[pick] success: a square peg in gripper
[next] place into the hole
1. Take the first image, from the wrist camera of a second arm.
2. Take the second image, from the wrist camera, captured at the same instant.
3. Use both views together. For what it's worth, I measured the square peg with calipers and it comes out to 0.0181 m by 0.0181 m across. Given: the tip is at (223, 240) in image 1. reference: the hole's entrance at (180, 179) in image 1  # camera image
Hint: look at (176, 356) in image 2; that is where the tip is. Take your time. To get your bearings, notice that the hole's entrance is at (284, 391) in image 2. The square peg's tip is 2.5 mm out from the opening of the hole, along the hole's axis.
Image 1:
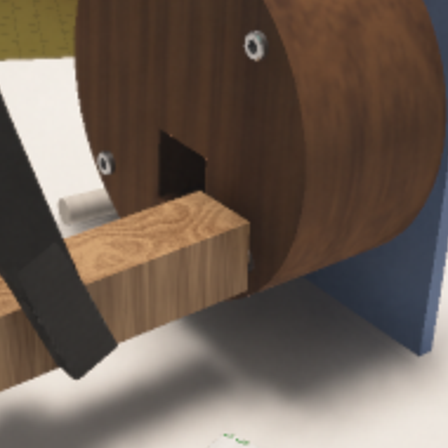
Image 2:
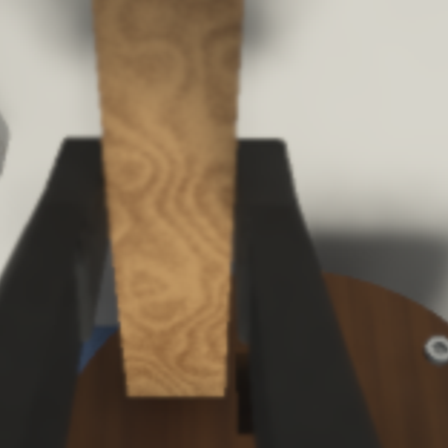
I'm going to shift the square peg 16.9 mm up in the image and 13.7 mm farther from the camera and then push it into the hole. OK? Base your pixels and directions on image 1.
Yes. It's already straight, so go ahead.
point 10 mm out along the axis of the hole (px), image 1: (146, 189)
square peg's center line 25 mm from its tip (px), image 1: (135, 274)
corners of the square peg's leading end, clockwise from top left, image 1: (200, 190), (249, 222), (247, 290), (198, 257)
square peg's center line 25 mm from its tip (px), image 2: (174, 278)
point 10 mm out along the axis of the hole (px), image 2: (289, 365)
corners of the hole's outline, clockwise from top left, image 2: (235, 350), (328, 352), (334, 434), (236, 433)
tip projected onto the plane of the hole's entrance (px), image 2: (176, 362)
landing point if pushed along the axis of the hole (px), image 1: (231, 237)
